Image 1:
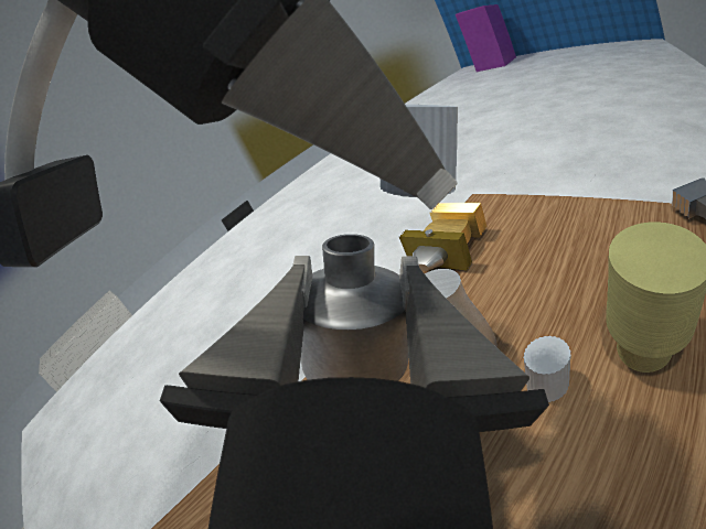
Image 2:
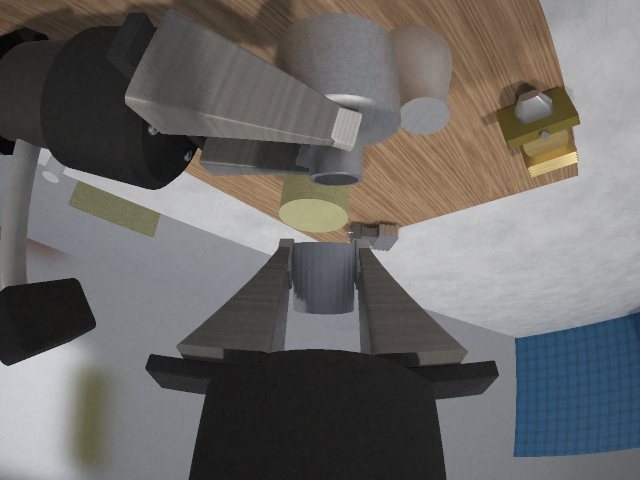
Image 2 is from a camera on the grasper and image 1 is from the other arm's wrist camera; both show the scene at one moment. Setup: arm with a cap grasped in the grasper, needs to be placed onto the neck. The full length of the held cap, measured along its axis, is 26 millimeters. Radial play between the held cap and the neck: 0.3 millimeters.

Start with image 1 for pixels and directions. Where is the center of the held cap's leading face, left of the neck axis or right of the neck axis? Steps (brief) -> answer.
Leading end at (417, 187), neck at (348, 243)
Gap along the axis ≈ 20.0 mm
Pushed straight on, it lands at (416, 243)
Its miss has a component of 68.6 px right
Scale that way ≈ 2.92 px/mm
Offset = 68.6 / 2.92 = 23.5 mm
Answer: right
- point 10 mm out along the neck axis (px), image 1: (346, 216)
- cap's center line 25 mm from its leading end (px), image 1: (417, 109)
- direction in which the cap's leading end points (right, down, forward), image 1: [0.05, 0.89, 0.45]
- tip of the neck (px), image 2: (336, 180)
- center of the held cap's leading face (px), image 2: (324, 243)
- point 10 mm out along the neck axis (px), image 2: (336, 209)
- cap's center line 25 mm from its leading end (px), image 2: (323, 306)
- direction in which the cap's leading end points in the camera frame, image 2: [0.01, -1.00, 0.07]
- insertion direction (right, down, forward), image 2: [0.01, -1.00, 0.07]
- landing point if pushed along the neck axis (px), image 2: (325, 194)
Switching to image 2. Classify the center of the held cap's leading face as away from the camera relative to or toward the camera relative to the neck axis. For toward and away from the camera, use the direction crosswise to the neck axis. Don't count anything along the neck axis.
away
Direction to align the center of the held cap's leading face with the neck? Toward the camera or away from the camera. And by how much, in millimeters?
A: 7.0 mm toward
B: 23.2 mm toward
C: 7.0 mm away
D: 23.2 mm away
B
